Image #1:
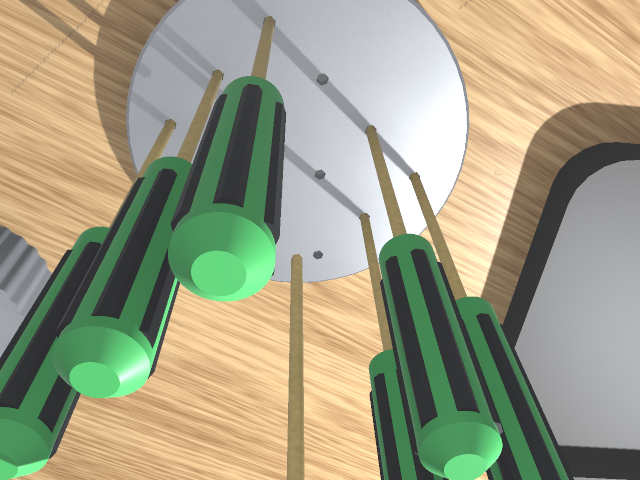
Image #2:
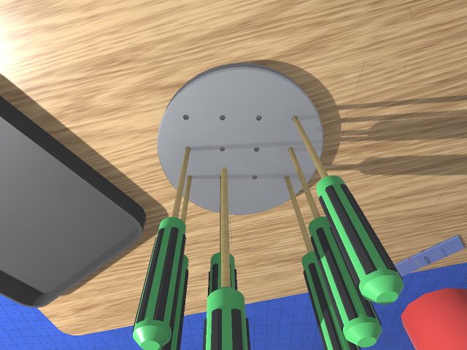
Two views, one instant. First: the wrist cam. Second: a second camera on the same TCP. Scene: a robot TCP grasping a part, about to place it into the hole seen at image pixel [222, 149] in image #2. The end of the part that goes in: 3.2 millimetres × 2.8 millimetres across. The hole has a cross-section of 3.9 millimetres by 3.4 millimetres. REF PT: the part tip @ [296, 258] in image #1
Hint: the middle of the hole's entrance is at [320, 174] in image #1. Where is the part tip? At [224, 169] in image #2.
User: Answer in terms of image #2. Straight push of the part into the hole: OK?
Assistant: Not yet. Twist the part 7.5° counterclockwise, as seen from its back end. Shift the part 1 mm left and 10 mm farther from the camera. Then push it straight in.
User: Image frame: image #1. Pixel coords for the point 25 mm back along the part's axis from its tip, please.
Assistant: [296, 313]
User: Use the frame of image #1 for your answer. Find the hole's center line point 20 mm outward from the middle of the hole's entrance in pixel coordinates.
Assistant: [322, 202]
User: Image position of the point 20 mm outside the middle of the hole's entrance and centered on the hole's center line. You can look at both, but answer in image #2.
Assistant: [222, 164]
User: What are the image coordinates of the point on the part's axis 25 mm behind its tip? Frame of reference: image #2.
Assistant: [224, 197]
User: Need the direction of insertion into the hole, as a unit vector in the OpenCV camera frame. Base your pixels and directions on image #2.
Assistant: [-0.03, -0.53, 0.84]
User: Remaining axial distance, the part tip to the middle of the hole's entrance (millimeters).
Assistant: 42 mm
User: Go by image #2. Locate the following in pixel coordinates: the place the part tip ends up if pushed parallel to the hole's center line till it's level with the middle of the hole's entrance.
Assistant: [223, 135]
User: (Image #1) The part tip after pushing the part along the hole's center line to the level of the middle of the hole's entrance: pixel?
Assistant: [297, 191]
